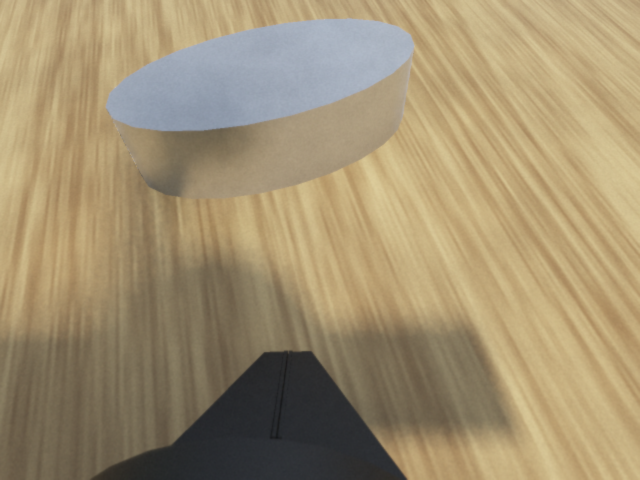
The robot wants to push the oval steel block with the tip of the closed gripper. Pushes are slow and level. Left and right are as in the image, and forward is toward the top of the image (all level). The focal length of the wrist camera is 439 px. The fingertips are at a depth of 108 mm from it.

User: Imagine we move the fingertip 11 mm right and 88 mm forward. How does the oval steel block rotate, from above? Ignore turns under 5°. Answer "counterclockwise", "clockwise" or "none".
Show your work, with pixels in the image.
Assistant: The push goes from (288, 358) to (328, 119).
In the image, it goes mostly up.
The center of mass is at (272, 106). Projected to the push's height, it's at (275, 121).
The push's line passes right of the center of mass.
Pushing up, right of the center of mass, turns it counterclockwise.
Answer: counterclockwise
